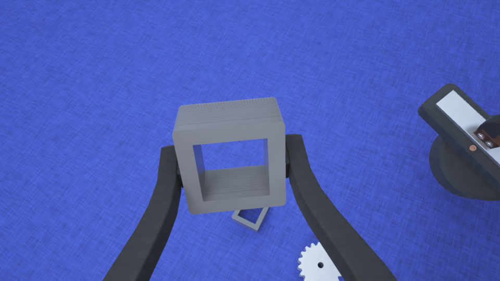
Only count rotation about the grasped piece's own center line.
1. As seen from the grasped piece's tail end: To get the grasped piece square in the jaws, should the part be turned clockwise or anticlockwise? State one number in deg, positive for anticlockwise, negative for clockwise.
0
